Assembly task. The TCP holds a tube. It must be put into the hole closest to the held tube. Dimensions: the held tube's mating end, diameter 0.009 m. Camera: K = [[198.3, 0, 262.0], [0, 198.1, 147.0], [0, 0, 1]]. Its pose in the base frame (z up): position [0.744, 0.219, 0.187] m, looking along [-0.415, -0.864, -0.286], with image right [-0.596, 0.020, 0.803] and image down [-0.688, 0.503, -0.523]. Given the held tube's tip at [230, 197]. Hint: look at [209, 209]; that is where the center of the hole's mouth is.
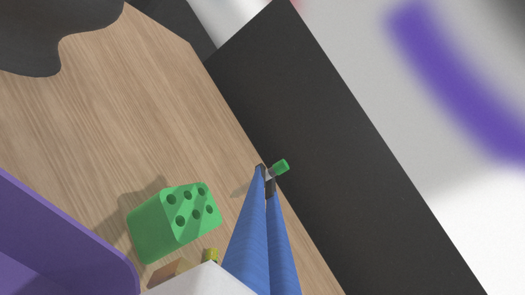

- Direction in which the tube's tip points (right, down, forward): [-0.80, 0.52, 0.29]
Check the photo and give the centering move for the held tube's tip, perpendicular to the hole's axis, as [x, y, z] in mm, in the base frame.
[0.0, -0.9, 0.0]
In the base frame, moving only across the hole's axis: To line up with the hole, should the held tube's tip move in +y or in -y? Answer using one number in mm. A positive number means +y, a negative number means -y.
-0.9
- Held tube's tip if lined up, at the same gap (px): [230, 196]
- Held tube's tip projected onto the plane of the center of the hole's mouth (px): [209, 209]
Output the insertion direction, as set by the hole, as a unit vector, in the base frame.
[0.00, 0.00, -1.00]
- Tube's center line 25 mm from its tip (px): [249, 185]
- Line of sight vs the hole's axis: 52°
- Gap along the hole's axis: 29.6 mm
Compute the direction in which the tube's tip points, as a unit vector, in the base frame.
[0.00, 0.00, -1.00]
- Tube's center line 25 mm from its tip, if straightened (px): [249, 185]
